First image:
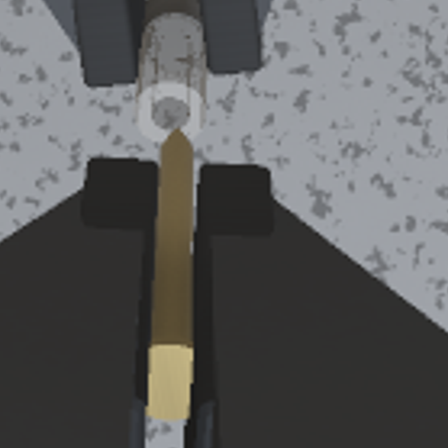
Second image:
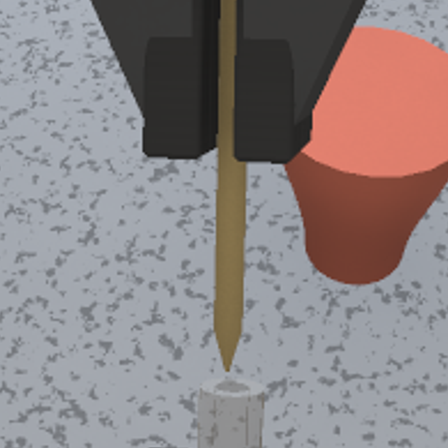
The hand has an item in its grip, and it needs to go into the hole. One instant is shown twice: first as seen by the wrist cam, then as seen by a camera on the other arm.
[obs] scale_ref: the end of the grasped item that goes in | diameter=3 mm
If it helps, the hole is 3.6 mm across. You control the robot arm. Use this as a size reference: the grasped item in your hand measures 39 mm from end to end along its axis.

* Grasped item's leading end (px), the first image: (177, 128)
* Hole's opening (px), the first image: (170, 113)
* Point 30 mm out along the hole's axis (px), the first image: (157, 309)
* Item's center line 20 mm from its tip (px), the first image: (173, 240)
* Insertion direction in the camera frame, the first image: [0.02, -0.39, 0.92]
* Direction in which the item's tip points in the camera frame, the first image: [0.01, -0.34, 0.94]
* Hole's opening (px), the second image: (232, 387)
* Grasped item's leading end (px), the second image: (227, 371)
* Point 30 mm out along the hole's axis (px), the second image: (245, 91)
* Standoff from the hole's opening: 1 mm
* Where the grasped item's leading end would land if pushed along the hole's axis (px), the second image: (226, 384)
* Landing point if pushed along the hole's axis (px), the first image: (177, 121)

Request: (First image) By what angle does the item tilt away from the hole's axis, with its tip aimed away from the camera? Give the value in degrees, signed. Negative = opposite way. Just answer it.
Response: 3

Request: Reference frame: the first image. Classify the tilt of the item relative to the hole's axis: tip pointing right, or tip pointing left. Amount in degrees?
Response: 1 degree left

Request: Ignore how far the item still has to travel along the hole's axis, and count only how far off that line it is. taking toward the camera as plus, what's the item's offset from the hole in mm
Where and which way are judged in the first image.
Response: -1 mm

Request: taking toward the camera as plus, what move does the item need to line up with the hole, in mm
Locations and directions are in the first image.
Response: +1 mm

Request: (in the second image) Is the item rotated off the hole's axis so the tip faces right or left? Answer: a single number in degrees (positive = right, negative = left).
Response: 1

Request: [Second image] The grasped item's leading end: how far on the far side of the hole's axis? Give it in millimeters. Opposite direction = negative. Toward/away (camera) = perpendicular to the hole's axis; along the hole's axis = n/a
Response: 1

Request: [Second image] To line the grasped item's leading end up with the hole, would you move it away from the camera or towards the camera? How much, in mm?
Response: 1 mm towards
